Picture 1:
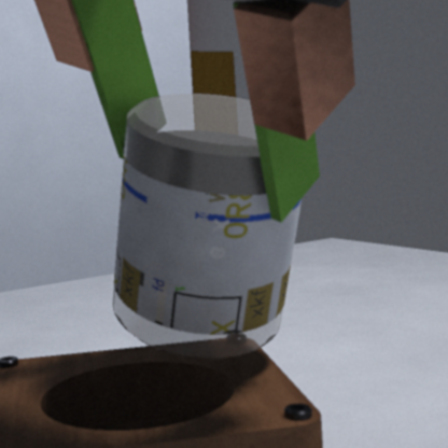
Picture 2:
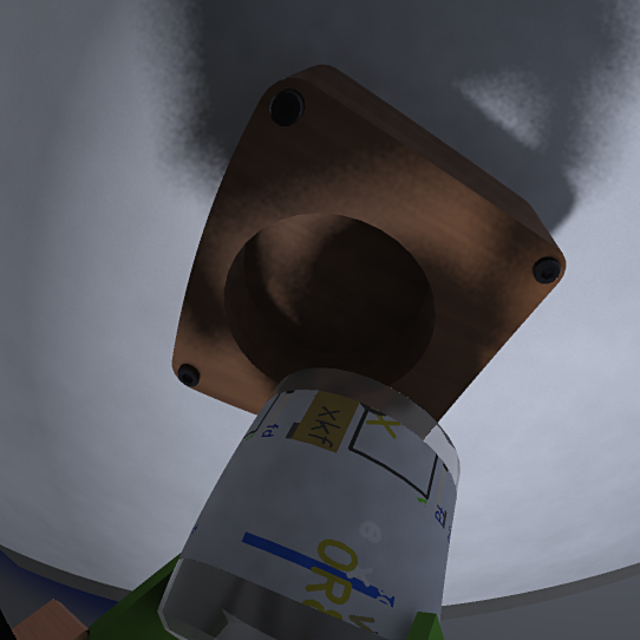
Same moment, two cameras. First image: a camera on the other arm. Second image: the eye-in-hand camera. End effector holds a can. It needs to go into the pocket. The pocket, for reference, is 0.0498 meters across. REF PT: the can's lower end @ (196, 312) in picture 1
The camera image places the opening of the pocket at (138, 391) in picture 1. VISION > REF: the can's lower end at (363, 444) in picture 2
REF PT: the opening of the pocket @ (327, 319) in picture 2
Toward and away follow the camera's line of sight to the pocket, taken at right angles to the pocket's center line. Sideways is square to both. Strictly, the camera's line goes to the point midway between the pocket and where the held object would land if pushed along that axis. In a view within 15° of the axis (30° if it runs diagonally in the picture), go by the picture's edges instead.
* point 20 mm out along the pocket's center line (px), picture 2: (318, 387)
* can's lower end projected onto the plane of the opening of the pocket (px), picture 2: (361, 398)
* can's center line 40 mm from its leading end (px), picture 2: (309, 600)
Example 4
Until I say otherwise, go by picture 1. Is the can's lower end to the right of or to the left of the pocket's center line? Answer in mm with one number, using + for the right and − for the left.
17.0
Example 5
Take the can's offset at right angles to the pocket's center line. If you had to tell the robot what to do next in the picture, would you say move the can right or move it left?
I'd say move it left.
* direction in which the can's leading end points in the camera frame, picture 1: [-0.10, 0.94, 0.31]
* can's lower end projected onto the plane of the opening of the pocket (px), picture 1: (199, 364)
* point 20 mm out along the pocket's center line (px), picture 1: (133, 314)
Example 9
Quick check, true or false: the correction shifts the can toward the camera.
True
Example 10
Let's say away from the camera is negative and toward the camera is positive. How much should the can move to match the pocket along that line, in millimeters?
+19.6 mm
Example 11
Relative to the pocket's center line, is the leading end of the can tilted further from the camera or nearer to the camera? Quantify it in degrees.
further, 18.5°
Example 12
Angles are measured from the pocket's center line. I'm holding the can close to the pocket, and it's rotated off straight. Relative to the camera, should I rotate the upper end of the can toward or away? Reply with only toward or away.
away
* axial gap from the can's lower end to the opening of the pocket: 14.6 mm
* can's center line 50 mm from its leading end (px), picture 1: (216, 148)
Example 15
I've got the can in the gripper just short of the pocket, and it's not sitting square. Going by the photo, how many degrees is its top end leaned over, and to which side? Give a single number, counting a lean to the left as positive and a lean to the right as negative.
-8.2°
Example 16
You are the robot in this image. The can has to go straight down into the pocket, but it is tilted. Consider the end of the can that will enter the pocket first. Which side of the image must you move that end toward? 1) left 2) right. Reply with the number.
2
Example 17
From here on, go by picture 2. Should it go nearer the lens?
Yes
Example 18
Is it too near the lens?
No
